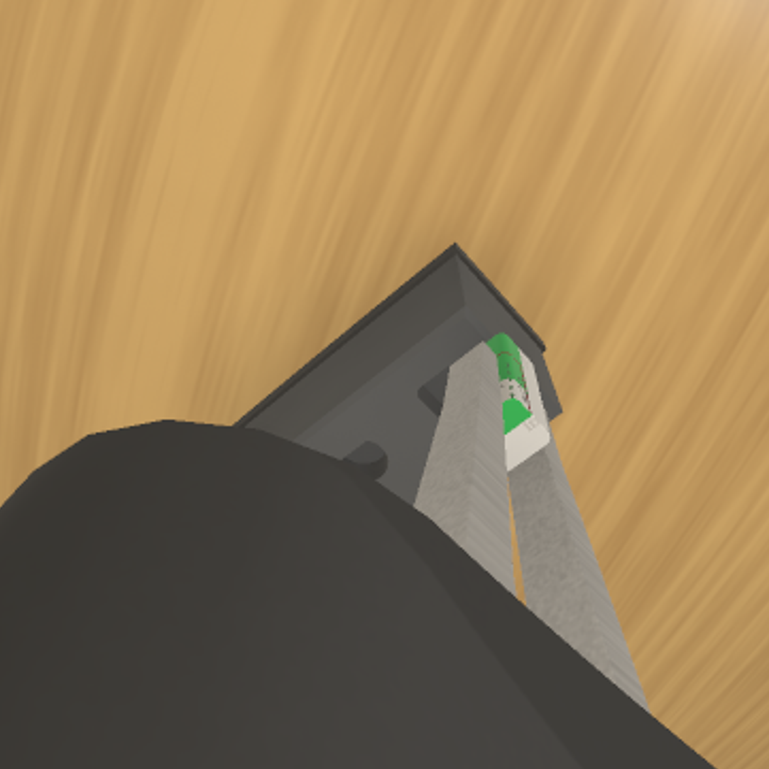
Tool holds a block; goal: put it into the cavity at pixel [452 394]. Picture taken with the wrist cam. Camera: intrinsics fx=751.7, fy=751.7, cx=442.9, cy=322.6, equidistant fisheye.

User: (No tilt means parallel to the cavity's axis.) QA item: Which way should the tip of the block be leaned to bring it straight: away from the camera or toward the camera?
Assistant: The tip should be leaned 4° toward the camera.

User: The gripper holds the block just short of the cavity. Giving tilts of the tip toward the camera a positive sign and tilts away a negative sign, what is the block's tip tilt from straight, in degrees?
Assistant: -4°

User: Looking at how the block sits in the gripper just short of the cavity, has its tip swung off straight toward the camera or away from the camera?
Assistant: Its tip has swung 4° away from the camera.

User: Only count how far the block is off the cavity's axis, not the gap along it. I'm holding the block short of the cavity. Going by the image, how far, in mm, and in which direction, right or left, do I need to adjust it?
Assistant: 13.0 mm, left

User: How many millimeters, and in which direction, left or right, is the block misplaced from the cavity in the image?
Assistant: 13.0 mm, right

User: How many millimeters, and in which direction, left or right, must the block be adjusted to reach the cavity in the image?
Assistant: 13.0 mm, left

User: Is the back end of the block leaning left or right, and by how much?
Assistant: Left, 3°

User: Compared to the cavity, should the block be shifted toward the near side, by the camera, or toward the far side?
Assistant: Toward the far side, 8.4 mm.
